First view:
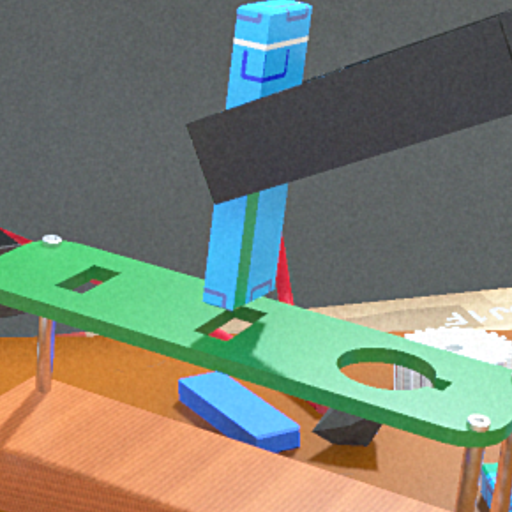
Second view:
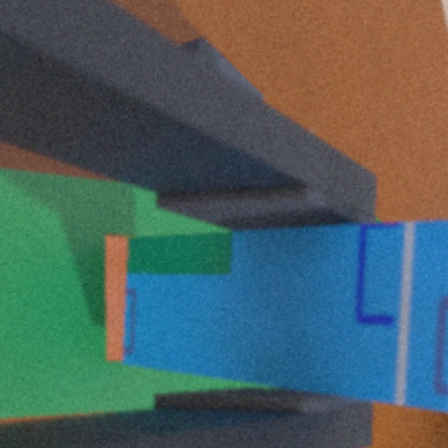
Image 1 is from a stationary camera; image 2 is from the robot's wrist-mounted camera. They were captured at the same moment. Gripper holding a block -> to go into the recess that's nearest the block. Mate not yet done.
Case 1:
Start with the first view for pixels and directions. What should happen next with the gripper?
Tilt the block's rear end 3 deg toward the viewer, pivoting on its tip. Shift the block 1.3 mm to the left. Then slide it straight in.
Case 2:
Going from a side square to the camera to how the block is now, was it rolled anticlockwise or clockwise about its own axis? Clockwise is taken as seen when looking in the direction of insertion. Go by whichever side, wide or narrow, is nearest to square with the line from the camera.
clockwise
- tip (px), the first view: (238,297)
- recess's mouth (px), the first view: (231,321)
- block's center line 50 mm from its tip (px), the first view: (261,115)
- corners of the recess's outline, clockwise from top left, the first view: (192,330), (235,303), (268,313), (226,341)
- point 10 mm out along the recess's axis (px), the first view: (234,287)
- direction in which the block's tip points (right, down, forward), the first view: [-0.12, 0.95, 0.30]
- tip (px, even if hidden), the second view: (144,301)
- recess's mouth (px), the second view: (130,298)
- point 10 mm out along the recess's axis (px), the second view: (158,296)
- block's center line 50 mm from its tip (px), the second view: (325,310)
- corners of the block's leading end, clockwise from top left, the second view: (129,241), (165,245), (160,359), (124,359)
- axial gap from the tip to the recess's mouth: 6.9 mm
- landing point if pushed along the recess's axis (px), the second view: (125,303)
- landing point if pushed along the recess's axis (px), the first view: (236,321)
